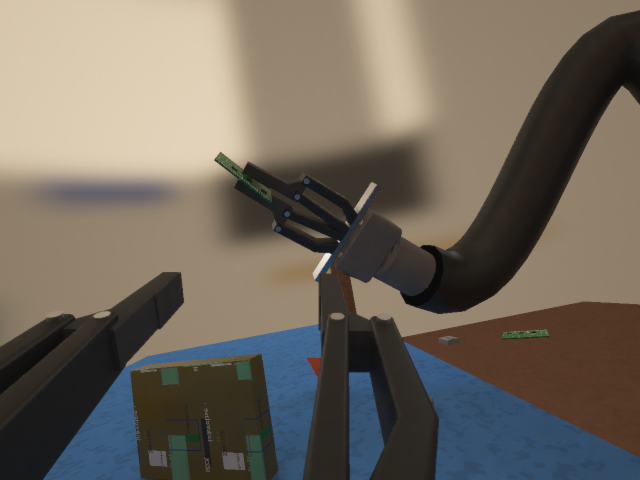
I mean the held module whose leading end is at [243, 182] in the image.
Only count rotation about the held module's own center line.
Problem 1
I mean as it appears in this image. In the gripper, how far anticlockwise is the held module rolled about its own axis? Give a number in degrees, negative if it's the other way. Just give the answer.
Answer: -9

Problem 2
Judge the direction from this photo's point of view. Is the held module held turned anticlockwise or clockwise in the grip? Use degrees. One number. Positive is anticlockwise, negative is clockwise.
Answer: -9
